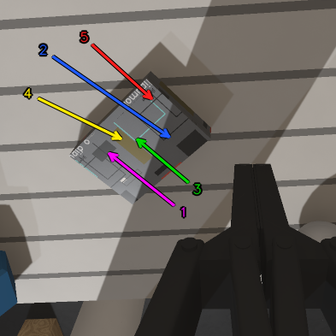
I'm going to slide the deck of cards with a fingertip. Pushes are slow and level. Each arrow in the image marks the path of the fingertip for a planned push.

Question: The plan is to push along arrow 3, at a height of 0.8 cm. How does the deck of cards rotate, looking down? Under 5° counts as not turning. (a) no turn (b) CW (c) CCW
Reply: a
